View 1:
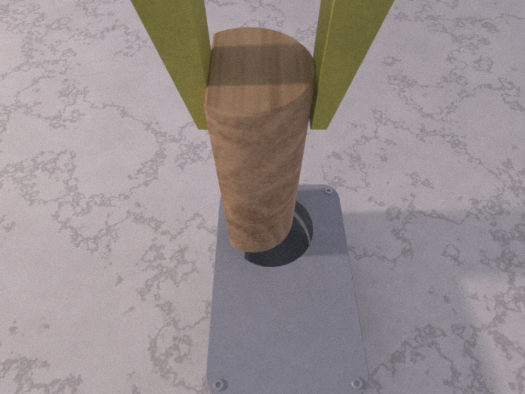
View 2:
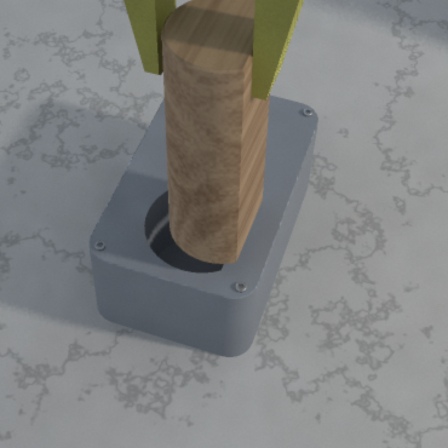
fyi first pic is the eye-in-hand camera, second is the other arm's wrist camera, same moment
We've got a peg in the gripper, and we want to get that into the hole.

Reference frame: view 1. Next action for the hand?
Tilt the peg's tail end 2.9° to the far side, pivoting on its leading end. Shift the peg 8.1 mm right and 2.4 mm to the near side. Then guide it straight in.

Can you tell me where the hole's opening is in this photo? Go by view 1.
(271, 227)

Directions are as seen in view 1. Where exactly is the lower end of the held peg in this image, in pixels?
(254, 217)

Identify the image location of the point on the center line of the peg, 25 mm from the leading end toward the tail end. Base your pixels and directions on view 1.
(253, 189)

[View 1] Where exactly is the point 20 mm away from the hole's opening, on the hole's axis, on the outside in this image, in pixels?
(270, 206)

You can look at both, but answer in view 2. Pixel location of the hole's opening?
(201, 225)

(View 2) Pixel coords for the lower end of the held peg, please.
(221, 224)

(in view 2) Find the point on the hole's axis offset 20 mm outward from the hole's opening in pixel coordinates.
(202, 191)

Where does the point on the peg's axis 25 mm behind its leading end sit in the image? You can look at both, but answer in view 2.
(222, 176)

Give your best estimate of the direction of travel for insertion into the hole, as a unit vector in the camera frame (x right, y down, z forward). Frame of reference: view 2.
[-0.04, 0.64, 0.76]

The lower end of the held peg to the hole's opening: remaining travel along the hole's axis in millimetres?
7.1 mm

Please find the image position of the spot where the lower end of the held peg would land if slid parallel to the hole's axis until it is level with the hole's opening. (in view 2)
(220, 235)

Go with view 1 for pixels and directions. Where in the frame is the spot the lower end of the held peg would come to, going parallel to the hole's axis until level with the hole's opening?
(255, 224)
